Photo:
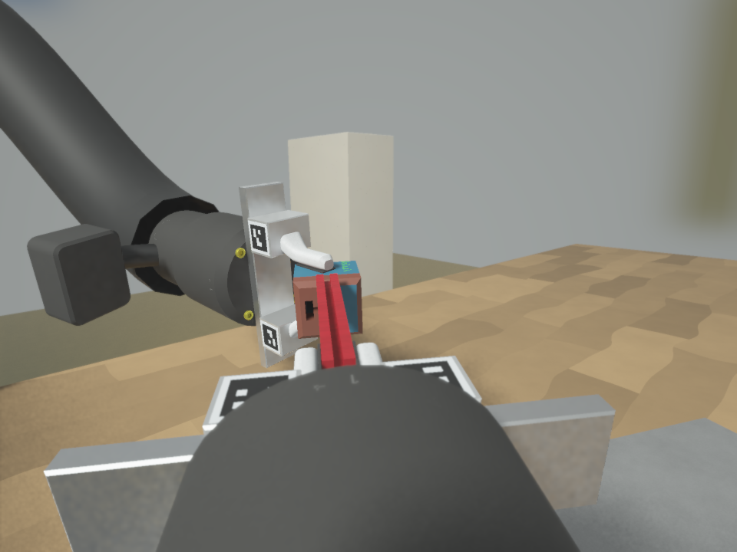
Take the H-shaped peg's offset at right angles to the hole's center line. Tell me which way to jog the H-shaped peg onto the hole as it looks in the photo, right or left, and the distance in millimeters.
Left, 5 millimeters
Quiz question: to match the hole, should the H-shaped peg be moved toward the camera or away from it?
Away from it
